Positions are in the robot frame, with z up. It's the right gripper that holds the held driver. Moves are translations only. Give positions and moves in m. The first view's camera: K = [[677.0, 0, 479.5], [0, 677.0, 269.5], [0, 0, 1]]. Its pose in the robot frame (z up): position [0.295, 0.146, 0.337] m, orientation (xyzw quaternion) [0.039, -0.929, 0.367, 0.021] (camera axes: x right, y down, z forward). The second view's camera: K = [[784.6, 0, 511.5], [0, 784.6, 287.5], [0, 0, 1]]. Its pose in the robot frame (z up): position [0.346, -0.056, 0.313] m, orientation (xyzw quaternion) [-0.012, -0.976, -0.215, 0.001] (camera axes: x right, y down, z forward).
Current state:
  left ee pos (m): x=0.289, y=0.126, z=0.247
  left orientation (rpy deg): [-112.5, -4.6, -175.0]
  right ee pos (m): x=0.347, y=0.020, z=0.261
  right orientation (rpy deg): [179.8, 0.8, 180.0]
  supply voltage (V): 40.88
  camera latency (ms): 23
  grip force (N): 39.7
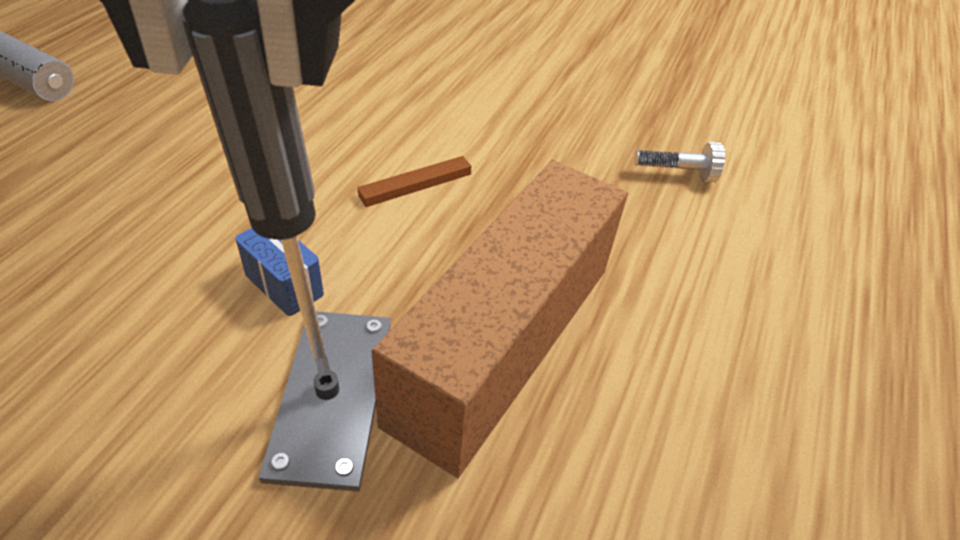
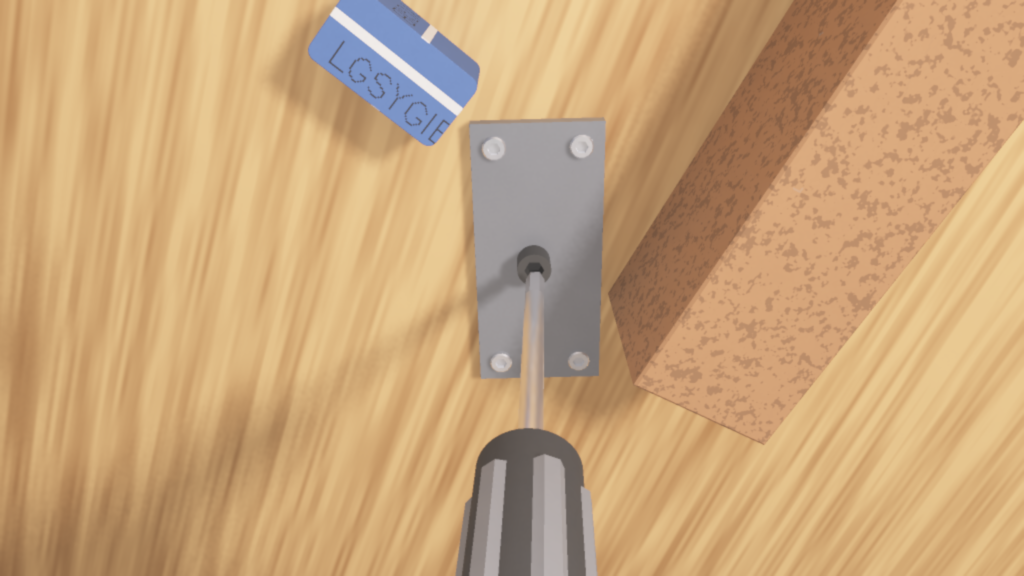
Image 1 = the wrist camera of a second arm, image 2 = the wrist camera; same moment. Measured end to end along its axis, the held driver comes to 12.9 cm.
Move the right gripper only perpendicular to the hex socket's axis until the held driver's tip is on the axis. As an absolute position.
x=0.347, y=0.020, z=0.261
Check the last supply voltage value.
40.88 V
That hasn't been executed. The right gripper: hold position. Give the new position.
x=0.347, y=0.020, z=0.261
